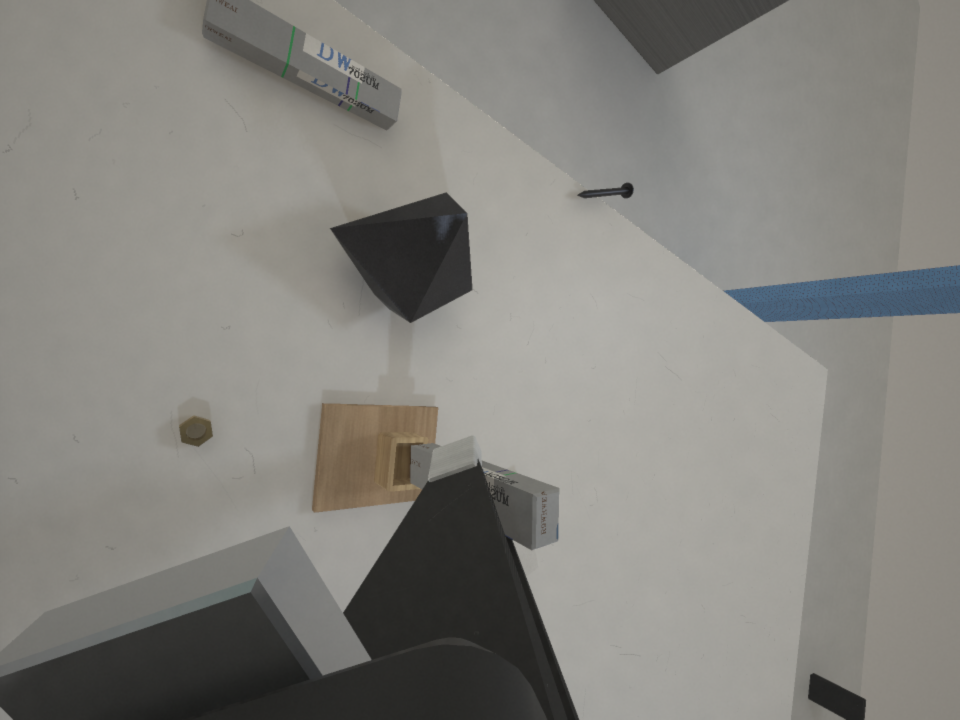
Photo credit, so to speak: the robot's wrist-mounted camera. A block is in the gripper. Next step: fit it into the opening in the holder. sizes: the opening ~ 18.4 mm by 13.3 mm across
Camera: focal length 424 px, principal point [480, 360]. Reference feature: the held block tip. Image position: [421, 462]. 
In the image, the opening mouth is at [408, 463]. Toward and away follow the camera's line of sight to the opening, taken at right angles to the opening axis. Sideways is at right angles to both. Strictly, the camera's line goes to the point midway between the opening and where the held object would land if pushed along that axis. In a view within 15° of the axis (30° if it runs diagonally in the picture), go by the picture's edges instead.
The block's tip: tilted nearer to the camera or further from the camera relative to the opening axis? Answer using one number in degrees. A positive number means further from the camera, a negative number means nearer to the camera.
0.0

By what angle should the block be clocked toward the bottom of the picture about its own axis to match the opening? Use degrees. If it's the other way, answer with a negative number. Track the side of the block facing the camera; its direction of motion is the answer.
-4.5

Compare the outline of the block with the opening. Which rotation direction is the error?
Counterclockwise

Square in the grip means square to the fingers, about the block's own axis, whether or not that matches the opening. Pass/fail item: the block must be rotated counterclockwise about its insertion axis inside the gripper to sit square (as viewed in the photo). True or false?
True

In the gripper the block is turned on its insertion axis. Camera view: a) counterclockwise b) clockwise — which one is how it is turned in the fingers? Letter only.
b
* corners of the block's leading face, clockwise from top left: [411, 446], [430, 444], [429, 477], [411, 480]
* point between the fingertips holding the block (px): [470, 479]
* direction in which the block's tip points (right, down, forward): [-0.59, -0.02, 0.81]
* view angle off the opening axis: 30.0 degrees
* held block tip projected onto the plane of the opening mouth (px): [409, 456]
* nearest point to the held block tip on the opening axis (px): [420, 469]
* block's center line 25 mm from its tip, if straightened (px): [452, 476]
